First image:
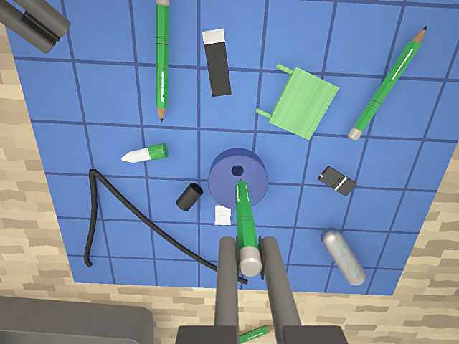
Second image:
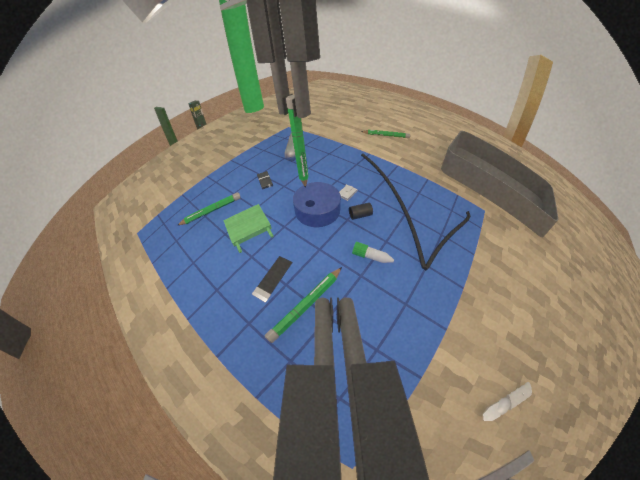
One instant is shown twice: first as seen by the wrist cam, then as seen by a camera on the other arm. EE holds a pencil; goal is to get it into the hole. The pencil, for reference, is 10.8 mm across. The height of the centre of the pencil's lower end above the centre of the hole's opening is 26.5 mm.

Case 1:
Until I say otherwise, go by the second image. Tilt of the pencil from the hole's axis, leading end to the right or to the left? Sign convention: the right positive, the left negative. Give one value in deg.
2
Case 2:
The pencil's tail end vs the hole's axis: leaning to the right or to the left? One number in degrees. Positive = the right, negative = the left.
-2
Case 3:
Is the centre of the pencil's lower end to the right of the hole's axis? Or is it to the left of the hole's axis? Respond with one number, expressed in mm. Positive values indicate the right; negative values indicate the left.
-3.5
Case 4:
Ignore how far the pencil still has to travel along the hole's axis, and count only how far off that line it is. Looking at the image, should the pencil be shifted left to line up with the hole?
No
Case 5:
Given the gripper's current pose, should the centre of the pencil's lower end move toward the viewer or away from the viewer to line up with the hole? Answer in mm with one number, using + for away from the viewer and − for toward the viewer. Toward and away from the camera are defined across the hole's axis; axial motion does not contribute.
0.7
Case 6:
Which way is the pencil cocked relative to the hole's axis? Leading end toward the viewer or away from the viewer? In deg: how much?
1 deg away
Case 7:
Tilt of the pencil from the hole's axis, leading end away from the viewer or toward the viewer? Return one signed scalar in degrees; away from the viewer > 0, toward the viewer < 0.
1
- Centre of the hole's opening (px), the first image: (237, 170)
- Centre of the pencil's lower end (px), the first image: (240, 179)
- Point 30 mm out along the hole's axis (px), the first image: (238, 184)
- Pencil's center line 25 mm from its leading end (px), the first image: (242, 192)
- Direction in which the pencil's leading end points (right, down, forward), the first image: [0.00, -0.36, 0.93]
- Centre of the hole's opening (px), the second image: (310, 203)
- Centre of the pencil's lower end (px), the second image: (305, 187)
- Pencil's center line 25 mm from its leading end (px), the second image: (302, 169)
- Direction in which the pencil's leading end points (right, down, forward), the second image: [0.07, 0.57, 0.82]
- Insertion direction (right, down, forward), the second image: [0.04, 0.59, 0.81]
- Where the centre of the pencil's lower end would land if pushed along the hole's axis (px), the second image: (307, 204)
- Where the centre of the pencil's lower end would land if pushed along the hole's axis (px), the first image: (239, 168)
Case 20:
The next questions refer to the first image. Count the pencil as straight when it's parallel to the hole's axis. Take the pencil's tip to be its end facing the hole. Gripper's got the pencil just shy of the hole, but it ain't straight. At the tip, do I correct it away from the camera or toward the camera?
Toward
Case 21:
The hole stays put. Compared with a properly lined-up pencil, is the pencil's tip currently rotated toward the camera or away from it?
The tip is rotated 2° away from the camera.
